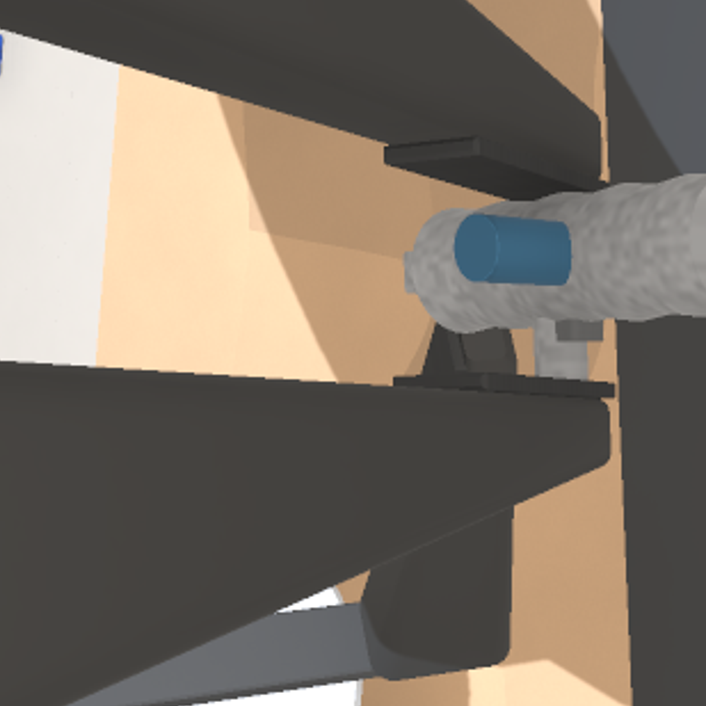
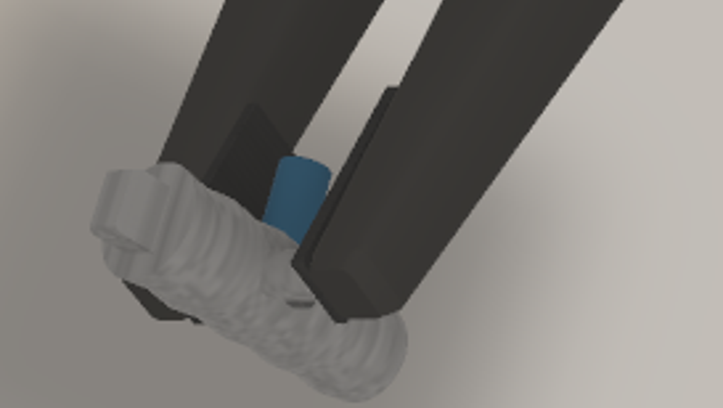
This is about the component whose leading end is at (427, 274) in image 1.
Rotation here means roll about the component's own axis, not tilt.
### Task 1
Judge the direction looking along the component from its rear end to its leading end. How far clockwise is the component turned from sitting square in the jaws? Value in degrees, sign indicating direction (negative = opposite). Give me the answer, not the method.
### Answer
-2
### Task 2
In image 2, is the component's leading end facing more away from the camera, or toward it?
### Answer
Toward
